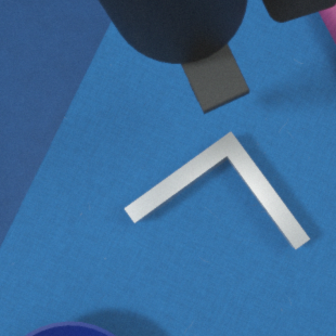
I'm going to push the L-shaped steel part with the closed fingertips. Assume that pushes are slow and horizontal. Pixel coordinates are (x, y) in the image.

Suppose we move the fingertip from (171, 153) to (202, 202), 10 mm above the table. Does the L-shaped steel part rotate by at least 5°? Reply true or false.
true
